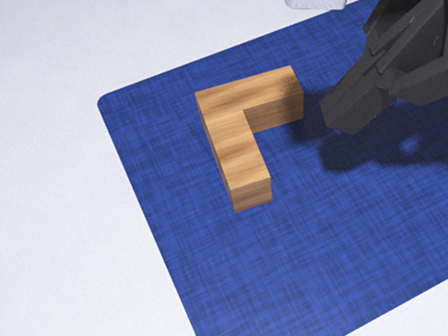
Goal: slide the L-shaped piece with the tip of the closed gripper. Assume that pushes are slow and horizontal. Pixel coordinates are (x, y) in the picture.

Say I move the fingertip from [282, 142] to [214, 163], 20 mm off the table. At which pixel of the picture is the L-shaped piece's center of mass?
[245, 129]

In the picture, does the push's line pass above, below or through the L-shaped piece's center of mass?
Below it

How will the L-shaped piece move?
It slides, and turns clockwise by about 35° (seen from above).
